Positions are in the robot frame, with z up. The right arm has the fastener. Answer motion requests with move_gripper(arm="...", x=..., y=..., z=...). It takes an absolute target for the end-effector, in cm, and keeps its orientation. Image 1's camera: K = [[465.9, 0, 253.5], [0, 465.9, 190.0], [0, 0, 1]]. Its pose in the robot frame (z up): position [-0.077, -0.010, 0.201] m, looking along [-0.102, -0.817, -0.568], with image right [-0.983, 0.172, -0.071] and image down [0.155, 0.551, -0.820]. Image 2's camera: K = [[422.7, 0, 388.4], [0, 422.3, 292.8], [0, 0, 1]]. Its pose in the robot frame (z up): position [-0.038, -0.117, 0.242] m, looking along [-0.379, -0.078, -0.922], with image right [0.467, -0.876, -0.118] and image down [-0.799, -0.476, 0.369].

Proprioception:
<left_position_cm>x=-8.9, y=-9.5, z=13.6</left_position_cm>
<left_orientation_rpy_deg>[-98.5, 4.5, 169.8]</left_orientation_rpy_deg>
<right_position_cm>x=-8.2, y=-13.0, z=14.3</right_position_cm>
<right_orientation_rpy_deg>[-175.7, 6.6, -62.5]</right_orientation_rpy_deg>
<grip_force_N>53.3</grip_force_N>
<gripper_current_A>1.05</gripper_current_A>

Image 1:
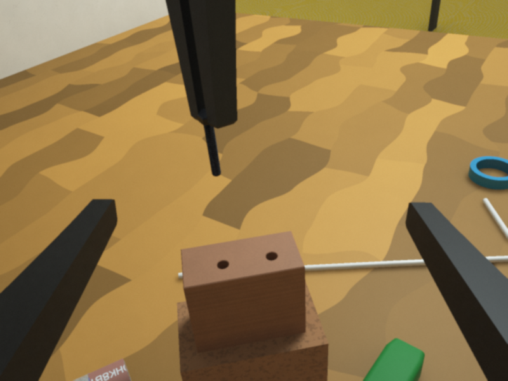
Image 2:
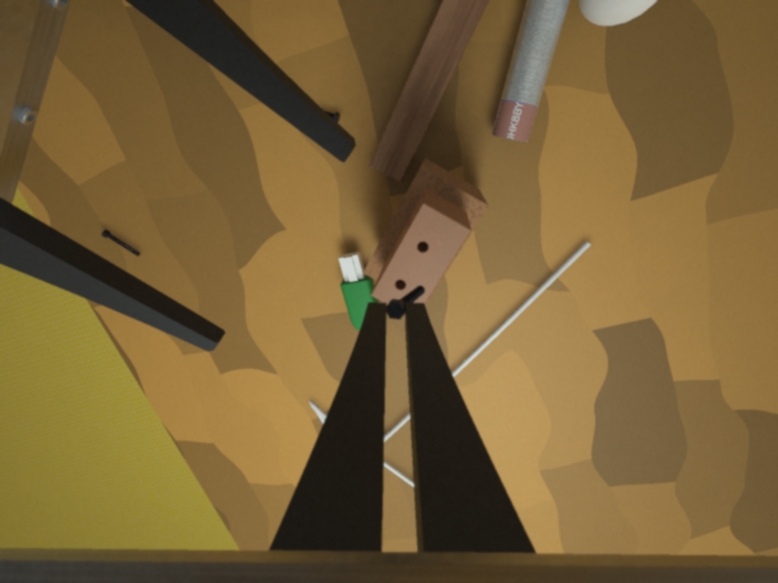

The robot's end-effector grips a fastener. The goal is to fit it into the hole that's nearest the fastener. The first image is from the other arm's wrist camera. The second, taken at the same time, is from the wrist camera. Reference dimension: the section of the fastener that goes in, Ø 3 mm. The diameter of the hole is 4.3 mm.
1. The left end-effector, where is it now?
x=-8.9, y=-9.5, z=13.6
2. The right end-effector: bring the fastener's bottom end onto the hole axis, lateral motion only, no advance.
move_gripper(arm="right", x=-8.0, y=-12.8, z=14.3)
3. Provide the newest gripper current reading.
1.05 A
